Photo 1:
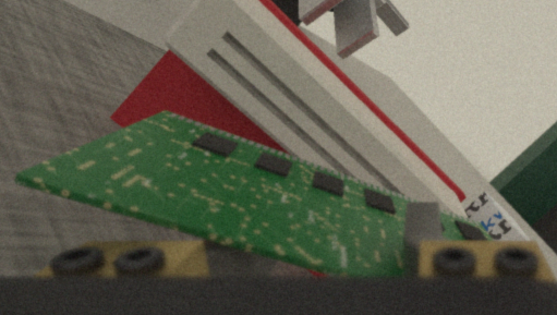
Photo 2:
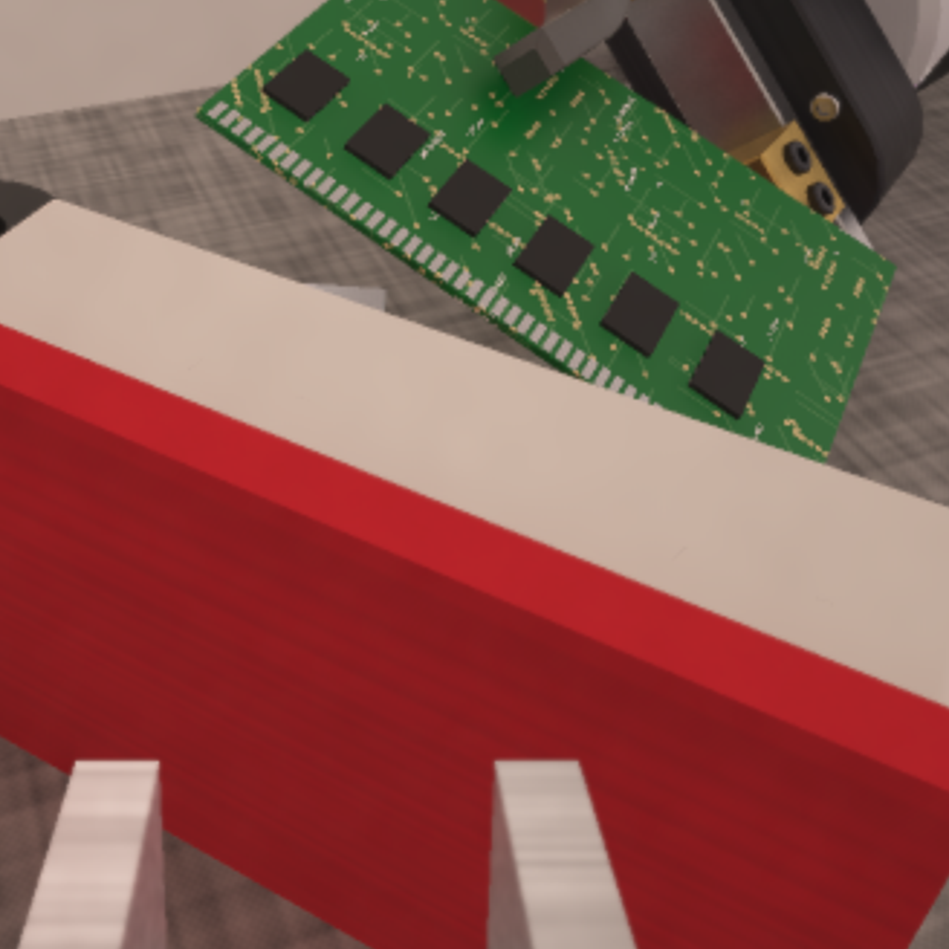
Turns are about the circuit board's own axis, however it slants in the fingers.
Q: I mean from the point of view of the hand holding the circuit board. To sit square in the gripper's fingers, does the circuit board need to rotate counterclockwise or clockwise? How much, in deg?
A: 24° counterclockwise

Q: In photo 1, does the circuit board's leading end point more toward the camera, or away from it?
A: Away

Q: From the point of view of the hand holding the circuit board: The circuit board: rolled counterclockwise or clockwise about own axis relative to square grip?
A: Clockwise

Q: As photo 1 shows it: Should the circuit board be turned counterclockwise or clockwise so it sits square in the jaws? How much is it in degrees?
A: 24° counterclockwise

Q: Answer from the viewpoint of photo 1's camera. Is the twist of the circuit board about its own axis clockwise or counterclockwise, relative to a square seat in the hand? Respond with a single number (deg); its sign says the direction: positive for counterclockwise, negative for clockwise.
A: -24
